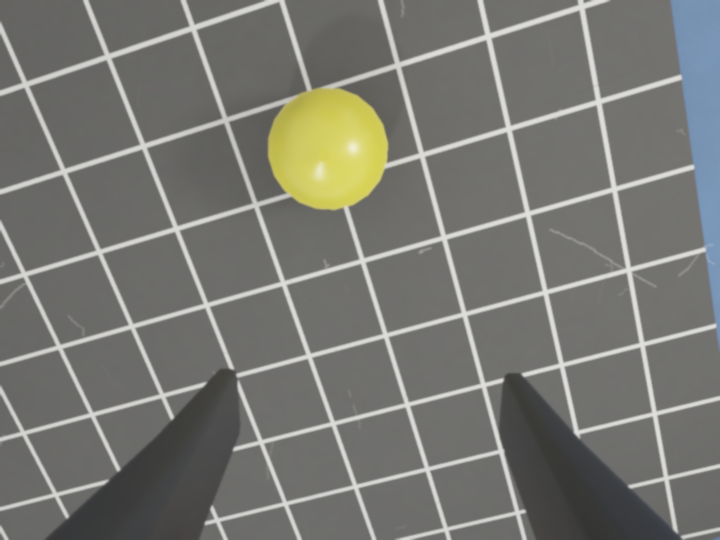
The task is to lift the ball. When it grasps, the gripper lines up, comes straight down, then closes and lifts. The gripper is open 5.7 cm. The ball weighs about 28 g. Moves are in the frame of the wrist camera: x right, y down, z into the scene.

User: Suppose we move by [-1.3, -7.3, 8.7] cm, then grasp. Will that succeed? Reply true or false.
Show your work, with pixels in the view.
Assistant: Open fingertips: [252, 151] and [406, 152]
Their height above the table: 2.7 cm
Way in: clear.
The fingers overlap it by 1.8 cm from their tips.
Width at the pads: 4.2 cm
Once gripped, the pads press on it about 10° from head-on.
Weight: about 28 g
Center of mass: [328, 150], 0.1 cm horizontally from the middle of where it's gripped
The pads can hold that.
Answer: true

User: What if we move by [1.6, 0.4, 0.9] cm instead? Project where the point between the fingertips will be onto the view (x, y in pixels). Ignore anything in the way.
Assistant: [436, 413]

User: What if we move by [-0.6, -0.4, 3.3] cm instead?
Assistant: [345, 362]

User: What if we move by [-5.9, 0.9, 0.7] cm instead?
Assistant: [111, 435]

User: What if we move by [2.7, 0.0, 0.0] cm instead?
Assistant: [493, 403]
